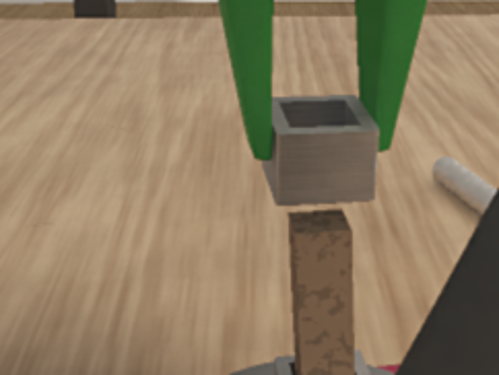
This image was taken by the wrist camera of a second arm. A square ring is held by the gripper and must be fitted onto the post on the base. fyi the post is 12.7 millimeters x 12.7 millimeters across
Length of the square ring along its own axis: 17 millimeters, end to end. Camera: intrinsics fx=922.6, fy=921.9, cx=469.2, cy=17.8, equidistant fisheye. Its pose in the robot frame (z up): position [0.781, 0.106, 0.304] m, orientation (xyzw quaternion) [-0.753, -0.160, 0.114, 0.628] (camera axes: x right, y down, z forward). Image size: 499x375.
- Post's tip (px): (319, 221)
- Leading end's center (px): (316, 182)
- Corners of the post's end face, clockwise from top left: (287, 212), (342, 208), (352, 230), (295, 234)
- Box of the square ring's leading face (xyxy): [260, 160, 376, 207]
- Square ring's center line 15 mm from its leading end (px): (318, 120)
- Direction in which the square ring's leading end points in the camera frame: [-0.09, 0.96, 0.26]
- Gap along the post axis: 8 mm
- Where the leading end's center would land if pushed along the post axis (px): (317, 216)
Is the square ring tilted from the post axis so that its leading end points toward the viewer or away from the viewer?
Away
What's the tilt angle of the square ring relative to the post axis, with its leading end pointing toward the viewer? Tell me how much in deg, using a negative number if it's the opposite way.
-5
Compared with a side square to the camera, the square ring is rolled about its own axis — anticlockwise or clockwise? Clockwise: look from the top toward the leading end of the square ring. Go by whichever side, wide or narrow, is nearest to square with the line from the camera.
Anticlockwise
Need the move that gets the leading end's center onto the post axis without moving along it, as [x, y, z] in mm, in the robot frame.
[1.8, -1.9, 0.0]
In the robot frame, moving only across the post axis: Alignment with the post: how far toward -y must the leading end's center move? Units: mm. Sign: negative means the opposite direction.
+2
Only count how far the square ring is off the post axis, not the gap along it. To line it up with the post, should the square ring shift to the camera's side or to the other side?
the camera's side
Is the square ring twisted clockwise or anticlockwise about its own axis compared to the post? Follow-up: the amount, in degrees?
Anticlockwise, 3 deg
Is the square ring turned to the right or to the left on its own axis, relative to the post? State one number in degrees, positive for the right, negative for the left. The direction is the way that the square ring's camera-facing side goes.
+3
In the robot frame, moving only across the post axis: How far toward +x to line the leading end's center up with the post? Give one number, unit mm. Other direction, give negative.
+2
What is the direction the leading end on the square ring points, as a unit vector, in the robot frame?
[-0.09, 0.04, -1.00]
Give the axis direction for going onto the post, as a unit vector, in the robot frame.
[0.00, 0.00, -1.00]
